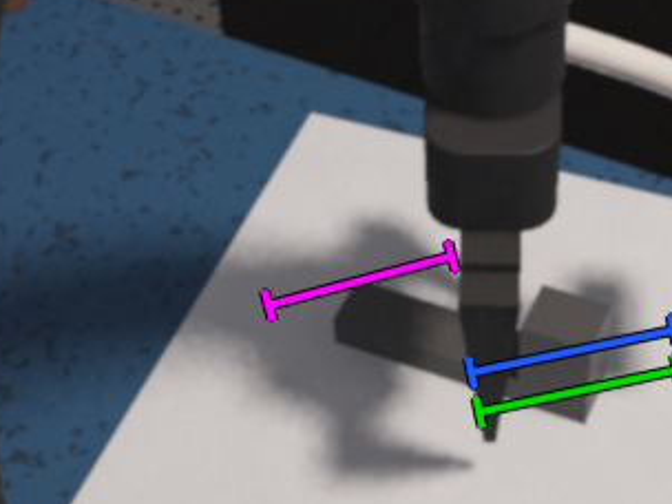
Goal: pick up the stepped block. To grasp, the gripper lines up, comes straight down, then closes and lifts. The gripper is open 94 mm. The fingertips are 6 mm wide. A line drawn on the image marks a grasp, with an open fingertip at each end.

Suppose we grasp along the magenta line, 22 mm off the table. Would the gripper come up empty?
Yes.
